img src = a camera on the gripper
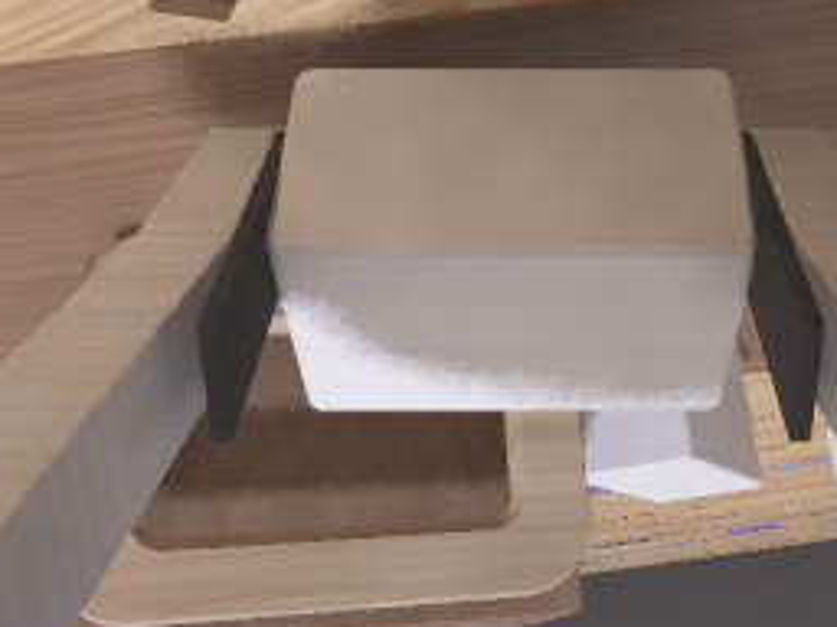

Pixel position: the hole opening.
[334, 422]
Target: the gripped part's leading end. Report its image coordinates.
[514, 319]
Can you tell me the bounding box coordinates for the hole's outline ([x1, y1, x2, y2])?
[140, 324, 515, 537]
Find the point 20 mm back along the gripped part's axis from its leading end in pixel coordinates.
[513, 231]
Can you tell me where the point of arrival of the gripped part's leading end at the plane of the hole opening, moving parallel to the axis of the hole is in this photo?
[464, 388]
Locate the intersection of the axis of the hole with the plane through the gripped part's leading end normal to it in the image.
[359, 356]
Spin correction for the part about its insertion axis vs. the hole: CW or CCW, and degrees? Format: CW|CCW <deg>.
CCW 7
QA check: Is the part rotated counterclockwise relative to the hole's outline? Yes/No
No
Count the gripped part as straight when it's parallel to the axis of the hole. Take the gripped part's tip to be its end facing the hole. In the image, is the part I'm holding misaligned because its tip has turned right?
Yes
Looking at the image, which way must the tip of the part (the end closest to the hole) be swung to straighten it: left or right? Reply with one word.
left
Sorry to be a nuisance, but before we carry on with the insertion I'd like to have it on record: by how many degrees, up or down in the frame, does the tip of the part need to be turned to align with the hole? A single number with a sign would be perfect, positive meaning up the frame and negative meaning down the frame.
+13°
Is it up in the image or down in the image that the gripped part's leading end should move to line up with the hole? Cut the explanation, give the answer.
down
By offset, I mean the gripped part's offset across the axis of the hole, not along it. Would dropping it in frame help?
Yes
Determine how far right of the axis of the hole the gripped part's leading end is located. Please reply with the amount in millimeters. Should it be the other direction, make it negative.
+19.9
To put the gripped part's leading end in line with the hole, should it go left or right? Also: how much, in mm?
19.9 mm left
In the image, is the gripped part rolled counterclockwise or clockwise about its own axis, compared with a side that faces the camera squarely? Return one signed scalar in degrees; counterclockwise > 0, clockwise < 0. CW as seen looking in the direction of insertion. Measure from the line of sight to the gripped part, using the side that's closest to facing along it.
-1
